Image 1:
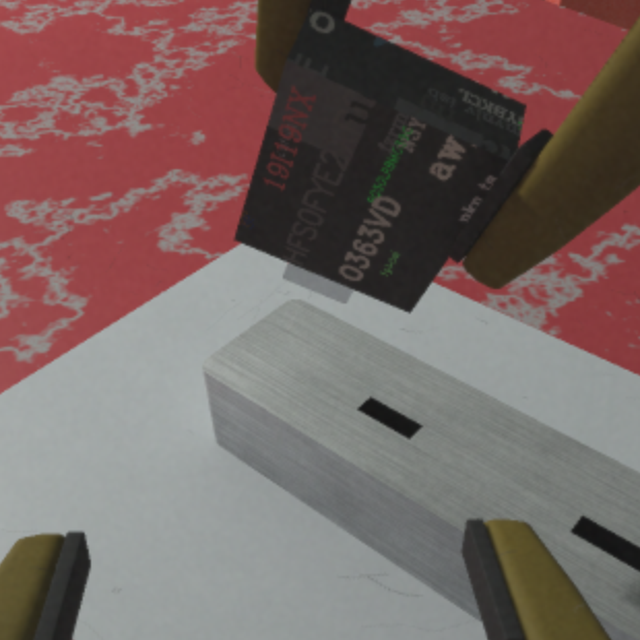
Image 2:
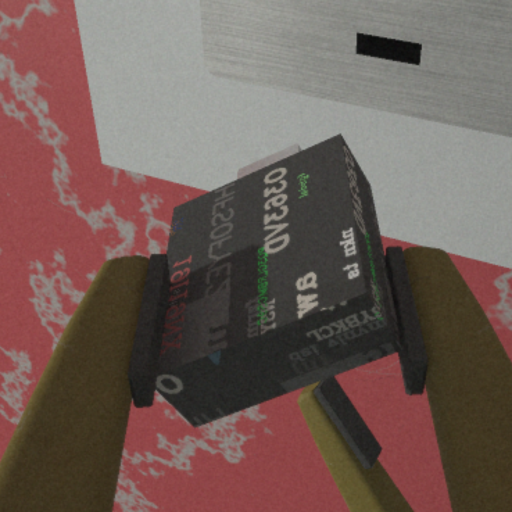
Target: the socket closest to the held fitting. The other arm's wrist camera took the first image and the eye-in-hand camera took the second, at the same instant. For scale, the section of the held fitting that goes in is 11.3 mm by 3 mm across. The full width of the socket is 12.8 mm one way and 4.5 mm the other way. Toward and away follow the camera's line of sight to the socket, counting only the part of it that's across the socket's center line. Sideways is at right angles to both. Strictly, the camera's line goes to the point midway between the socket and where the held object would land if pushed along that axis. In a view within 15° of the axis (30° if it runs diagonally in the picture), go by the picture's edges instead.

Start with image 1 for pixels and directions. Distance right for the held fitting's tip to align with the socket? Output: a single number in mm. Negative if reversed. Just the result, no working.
13
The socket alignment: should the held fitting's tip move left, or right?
Right
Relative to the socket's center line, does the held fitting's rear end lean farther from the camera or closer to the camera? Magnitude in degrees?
17° closer
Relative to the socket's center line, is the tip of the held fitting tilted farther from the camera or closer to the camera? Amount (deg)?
17° farther
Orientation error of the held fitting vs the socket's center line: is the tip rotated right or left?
Left
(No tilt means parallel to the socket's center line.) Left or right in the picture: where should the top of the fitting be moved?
Left
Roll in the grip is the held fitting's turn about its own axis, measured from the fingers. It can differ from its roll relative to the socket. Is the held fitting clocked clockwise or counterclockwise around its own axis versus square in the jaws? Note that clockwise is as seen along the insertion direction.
Counterclockwise
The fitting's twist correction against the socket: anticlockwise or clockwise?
The twist correction is clockwise.
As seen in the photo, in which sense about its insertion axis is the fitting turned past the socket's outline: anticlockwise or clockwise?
anticlockwise
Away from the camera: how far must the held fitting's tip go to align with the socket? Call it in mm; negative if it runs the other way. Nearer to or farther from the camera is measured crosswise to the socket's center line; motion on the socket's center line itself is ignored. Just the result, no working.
1
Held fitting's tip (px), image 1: (316, 285)
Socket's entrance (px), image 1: (389, 417)
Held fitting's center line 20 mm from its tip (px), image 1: (354, 204)
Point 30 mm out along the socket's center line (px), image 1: (396, 292)
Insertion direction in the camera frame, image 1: [0.02, 0.70, 0.72]
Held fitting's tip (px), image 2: (271, 162)
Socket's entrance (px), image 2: (388, 48)
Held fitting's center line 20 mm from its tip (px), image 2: (273, 243)
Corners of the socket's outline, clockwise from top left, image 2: (356, 32), (422, 43), (419, 65), (355, 53)
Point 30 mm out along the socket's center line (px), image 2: (334, 123)
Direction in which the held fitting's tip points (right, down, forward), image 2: [-0.07, -0.56, 0.83]
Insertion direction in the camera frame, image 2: [0.35, -0.50, 0.79]
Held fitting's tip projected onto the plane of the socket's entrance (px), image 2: (337, 80)
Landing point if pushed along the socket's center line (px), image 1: (321, 419)
